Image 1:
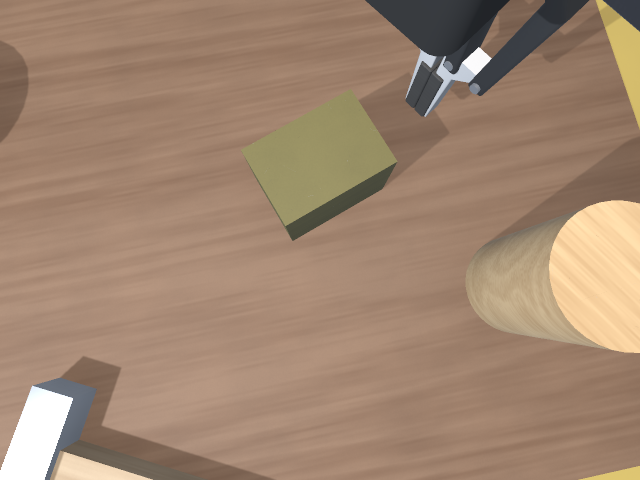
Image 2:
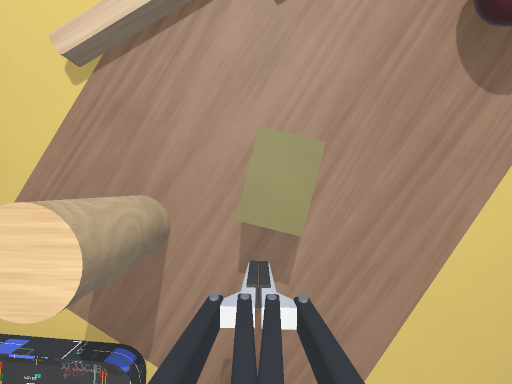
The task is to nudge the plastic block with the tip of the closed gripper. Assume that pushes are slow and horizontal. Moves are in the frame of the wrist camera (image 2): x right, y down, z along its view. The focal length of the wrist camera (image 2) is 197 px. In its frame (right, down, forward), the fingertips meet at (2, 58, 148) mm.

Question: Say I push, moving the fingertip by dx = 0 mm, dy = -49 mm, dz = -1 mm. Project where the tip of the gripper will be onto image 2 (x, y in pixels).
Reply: (258, 203)

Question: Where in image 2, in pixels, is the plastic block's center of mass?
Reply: (277, 182)

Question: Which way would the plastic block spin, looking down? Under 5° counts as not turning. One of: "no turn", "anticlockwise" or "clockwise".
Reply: clockwise

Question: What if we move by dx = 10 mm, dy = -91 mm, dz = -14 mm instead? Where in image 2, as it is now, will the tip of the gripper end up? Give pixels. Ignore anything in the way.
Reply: (274, 143)

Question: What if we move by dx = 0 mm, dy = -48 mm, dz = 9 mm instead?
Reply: (258, 204)
